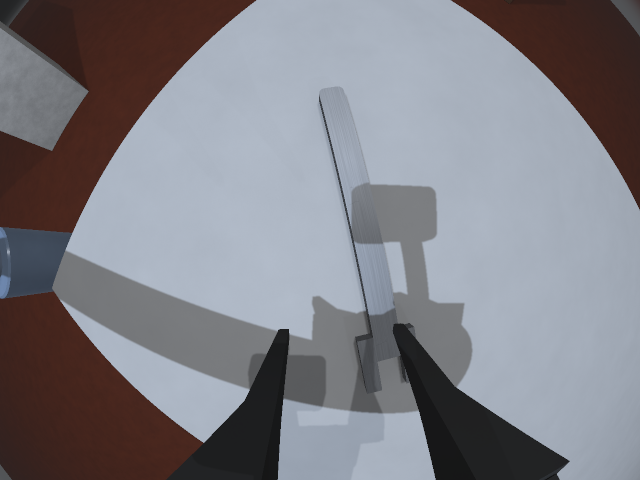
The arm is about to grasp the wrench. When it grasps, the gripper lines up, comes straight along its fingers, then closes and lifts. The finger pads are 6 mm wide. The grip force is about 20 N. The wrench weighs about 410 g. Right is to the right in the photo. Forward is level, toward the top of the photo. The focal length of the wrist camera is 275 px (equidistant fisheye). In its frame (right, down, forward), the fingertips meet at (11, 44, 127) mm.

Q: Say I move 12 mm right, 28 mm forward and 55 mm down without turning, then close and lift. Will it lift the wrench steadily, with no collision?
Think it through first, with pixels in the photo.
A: Open fingertips: (315, 267) and (389, 264)
Their height above the table: 5 mm
Way in: clear.
The fingers overlap it by 7 mm from their tips.
Width at the pads: 18 mm
Once gripped, the pads press on it about 5° from head-on.
Weight: about 410 g
Center of mass: (368, 250)
The pads can hold that.
Answer: Yes.
